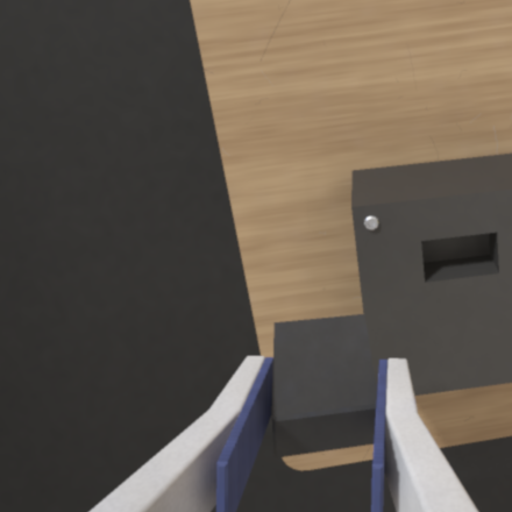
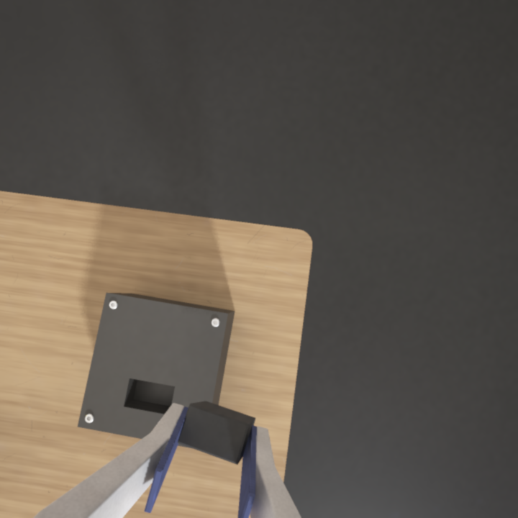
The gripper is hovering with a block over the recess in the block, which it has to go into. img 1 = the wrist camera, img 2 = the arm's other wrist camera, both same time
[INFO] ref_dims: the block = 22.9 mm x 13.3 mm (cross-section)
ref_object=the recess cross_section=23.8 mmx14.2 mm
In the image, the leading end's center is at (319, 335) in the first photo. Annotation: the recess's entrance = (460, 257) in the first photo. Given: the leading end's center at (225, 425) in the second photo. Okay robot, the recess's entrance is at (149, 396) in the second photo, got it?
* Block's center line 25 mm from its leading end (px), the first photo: (325, 423)
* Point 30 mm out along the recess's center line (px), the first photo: (481, 312)
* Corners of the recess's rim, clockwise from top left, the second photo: (129, 378), (175, 386), (169, 415), (123, 406)
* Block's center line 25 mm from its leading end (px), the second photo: (213, 432)
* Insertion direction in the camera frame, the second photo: [0.02, 0.11, 0.99]
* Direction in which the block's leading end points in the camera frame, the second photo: [0.07, 0.34, 0.94]
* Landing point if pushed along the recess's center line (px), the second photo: (232, 405)
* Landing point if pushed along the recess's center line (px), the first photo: (325, 282)
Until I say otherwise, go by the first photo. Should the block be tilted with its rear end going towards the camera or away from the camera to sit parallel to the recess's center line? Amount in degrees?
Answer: Towards, 14 degrees
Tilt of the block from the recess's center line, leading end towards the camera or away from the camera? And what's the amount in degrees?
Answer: Towards, 14 degrees
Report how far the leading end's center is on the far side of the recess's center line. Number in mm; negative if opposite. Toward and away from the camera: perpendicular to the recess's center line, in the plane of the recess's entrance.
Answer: +2
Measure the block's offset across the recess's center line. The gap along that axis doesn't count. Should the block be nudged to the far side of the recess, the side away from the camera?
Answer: No
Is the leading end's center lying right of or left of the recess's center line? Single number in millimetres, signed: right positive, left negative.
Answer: -43
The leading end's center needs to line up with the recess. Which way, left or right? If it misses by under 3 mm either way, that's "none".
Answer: Right
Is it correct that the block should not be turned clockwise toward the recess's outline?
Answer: Yes
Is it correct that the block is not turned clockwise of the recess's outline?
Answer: No
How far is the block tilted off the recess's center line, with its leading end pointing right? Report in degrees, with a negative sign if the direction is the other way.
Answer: -5
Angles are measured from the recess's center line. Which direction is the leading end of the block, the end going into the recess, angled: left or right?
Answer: left
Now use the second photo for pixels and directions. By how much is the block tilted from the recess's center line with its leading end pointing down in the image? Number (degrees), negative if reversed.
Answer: +14
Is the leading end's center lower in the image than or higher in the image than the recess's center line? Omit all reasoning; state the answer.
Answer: Lower
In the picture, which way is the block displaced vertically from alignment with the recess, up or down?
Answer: Down
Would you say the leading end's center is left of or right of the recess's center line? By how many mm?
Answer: Right, 42 mm
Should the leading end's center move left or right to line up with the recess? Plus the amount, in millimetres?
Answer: Left, 42 mm
